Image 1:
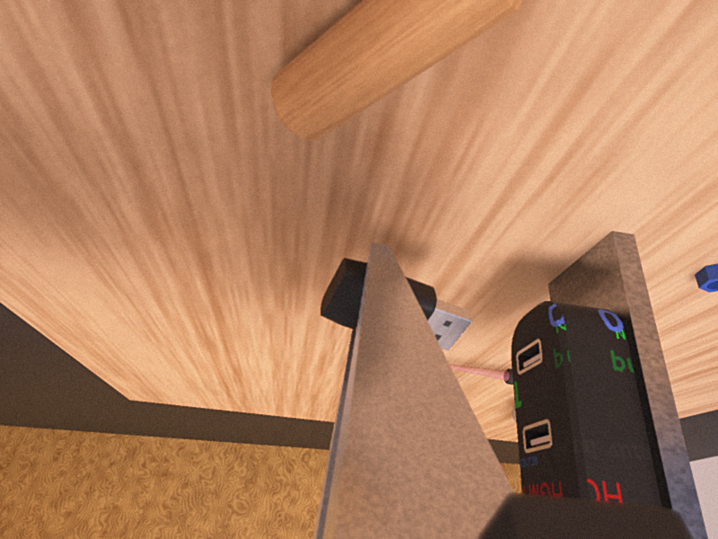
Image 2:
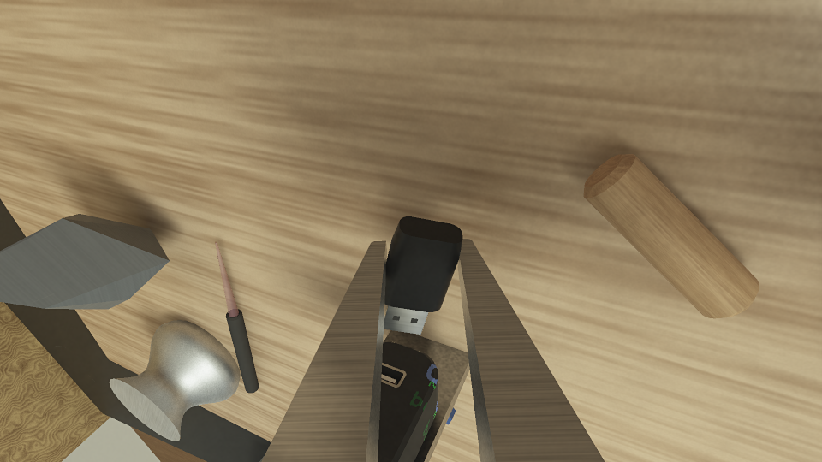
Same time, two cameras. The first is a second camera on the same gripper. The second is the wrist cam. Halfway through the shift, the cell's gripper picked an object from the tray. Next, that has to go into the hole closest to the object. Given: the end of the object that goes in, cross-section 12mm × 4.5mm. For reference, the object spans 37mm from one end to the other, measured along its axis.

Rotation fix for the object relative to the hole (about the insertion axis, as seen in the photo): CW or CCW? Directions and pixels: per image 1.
CW

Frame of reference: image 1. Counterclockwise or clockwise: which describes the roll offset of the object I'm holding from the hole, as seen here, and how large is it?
Counterclockwise, 26°.

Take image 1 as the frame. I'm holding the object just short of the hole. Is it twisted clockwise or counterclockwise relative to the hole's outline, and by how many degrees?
Counterclockwise, 26 degrees.

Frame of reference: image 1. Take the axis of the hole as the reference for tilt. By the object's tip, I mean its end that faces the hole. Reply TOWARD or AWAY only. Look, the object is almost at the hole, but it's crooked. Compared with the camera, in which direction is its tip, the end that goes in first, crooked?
AWAY

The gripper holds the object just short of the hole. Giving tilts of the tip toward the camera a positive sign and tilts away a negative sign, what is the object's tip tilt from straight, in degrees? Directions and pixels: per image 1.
-10°

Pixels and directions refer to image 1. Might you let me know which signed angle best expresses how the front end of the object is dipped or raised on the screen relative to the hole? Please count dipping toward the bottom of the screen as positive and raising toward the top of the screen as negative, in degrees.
+10°

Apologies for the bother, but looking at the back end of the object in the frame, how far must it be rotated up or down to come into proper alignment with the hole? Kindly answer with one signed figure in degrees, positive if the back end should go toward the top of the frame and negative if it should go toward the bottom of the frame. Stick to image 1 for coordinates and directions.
-10°

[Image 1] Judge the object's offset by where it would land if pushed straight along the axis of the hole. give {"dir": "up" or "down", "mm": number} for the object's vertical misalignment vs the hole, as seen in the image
{"dir": "up", "mm": 5}

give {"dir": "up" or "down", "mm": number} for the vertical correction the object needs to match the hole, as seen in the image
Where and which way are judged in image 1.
{"dir": "down", "mm": 5}

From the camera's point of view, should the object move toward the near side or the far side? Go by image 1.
Toward the far side.

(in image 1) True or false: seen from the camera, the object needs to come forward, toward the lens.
False
